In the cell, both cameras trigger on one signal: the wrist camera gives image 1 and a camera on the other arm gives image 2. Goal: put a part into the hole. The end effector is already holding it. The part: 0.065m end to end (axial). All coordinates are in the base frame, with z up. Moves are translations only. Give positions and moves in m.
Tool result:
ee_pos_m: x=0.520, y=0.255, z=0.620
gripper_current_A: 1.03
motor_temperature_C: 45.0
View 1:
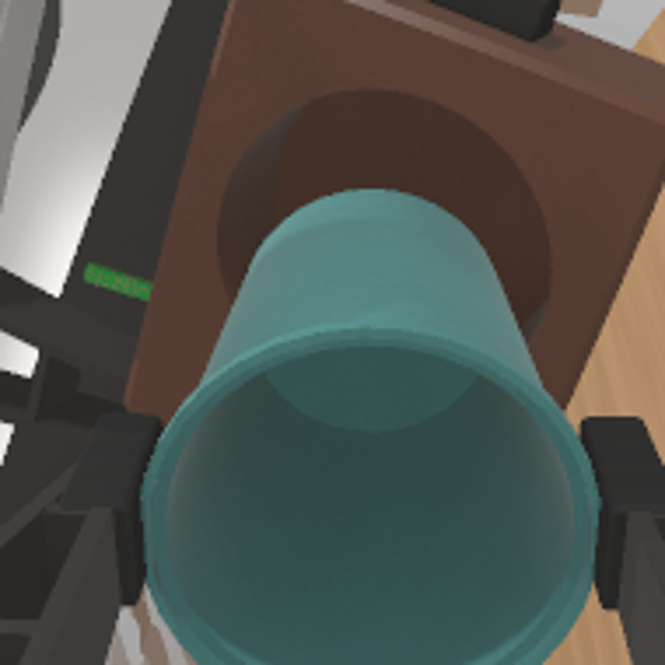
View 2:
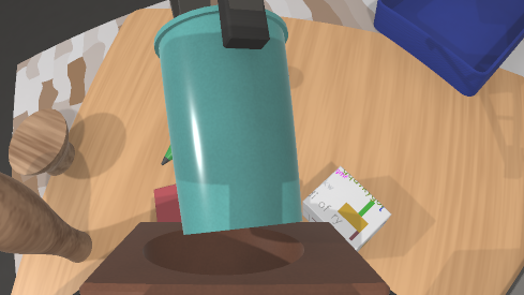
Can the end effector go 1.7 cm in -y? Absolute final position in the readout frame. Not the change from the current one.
x=0.520, y=0.238, z=0.620
